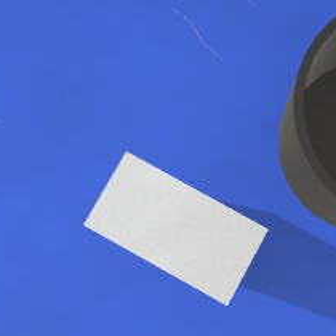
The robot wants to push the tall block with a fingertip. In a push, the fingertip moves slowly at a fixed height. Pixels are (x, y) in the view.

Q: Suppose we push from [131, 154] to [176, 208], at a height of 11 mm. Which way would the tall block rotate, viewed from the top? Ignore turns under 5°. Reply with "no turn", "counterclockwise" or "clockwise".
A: no turn
